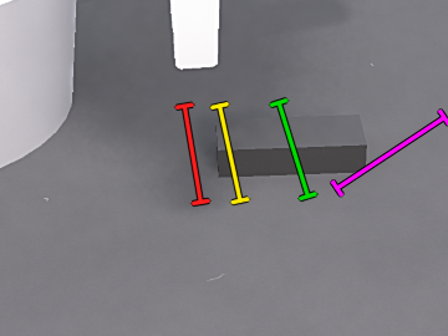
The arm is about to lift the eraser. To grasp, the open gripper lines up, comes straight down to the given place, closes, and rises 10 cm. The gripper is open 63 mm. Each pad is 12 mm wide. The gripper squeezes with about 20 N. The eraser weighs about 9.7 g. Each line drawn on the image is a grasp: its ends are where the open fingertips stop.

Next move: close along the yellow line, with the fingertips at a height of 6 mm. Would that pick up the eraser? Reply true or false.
true
